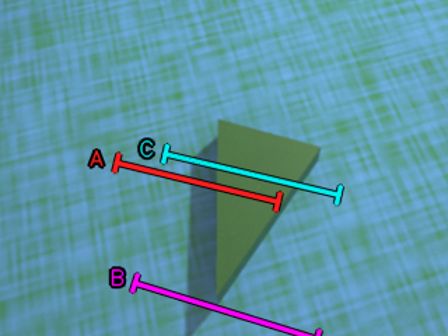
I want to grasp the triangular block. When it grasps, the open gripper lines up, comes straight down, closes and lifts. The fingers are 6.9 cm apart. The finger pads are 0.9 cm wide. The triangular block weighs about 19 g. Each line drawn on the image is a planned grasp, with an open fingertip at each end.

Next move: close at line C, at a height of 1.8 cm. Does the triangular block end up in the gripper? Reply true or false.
false
